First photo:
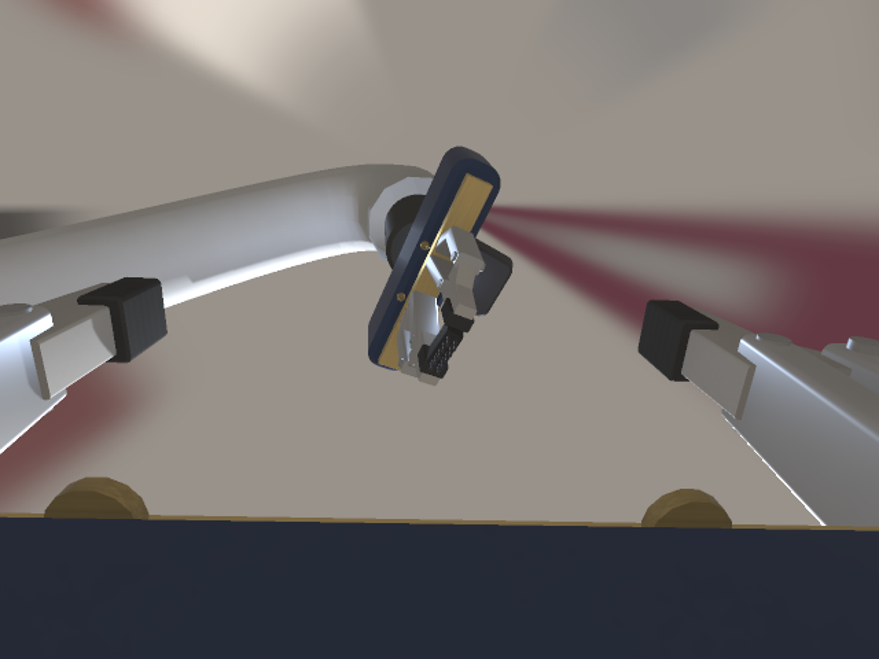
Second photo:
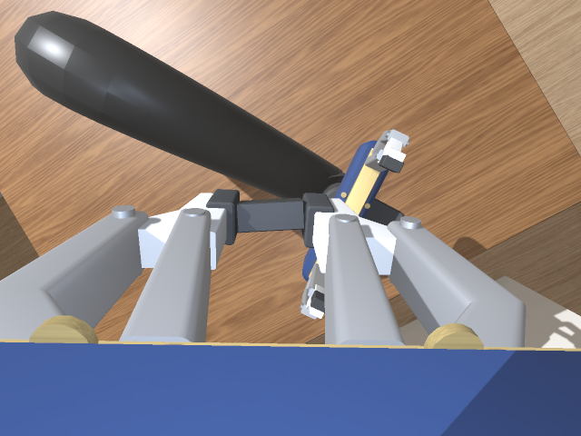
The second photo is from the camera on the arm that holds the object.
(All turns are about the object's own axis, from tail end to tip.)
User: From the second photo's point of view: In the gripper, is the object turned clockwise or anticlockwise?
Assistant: anticlockwise
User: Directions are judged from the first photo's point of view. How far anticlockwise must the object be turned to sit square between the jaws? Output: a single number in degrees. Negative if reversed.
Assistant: 5
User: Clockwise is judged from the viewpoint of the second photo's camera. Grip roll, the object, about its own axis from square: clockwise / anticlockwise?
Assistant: anticlockwise
